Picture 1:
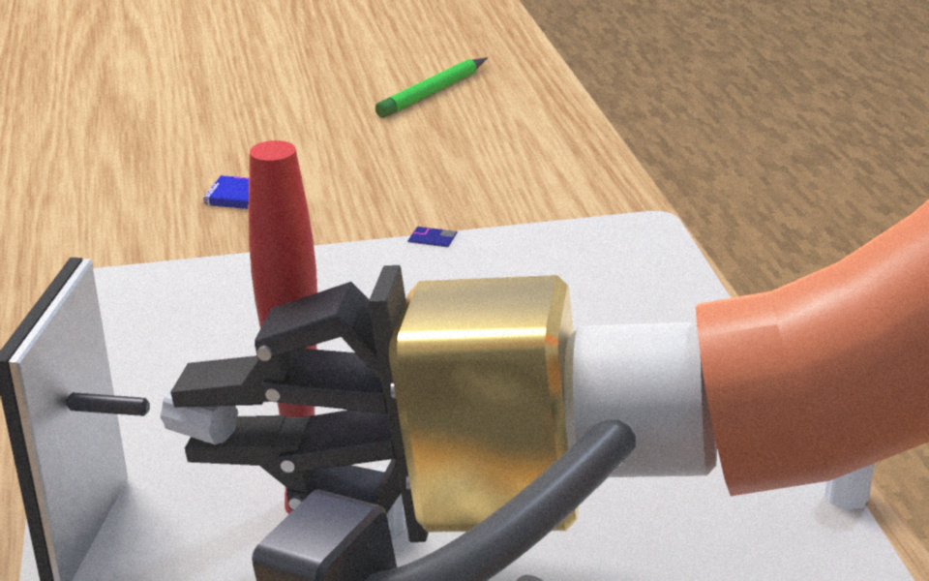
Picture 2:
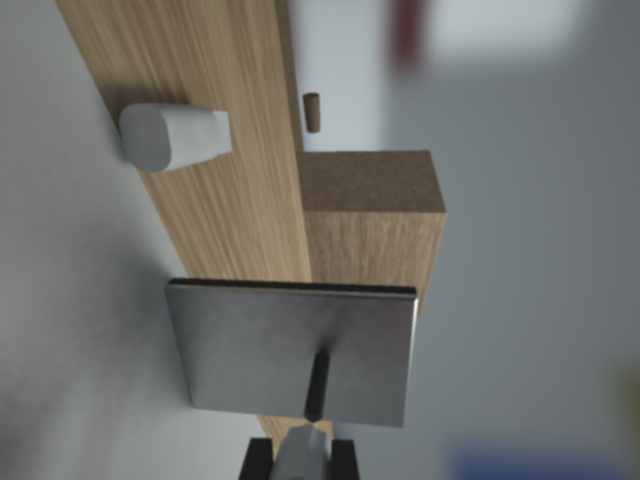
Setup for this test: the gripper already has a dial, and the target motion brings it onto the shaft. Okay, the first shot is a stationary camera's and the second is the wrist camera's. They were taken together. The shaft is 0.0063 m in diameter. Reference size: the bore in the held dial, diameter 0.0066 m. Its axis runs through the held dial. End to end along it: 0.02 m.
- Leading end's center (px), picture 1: (174, 406)
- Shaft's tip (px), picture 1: (148, 407)
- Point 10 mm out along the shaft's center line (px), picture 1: (177, 409)
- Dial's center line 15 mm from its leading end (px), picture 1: (210, 417)
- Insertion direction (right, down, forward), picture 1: [-0.99, -0.06, 0.14]
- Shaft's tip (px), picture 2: (312, 418)
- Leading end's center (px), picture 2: (306, 448)
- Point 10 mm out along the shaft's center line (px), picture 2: (307, 449)
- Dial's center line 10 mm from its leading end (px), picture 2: (301, 474)
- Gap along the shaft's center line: 8.4 mm
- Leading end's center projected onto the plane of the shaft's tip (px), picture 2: (311, 423)
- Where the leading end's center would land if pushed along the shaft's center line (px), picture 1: (150, 405)
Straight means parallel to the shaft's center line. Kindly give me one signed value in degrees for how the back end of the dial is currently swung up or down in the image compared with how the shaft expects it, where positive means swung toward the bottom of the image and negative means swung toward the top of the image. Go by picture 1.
+10°
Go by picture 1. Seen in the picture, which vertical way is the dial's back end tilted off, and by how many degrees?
Down, 10°
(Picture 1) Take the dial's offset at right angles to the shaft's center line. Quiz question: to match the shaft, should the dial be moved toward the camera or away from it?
Toward it
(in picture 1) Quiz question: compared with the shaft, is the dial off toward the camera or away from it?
Away from it
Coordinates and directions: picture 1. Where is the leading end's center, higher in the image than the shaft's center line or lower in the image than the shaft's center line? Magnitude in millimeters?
0.8 mm higher
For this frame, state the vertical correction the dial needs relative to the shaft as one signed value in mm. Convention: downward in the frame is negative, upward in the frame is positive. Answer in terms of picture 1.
-0.8 mm
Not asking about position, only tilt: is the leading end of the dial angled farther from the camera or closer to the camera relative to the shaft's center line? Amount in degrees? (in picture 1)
17° farther
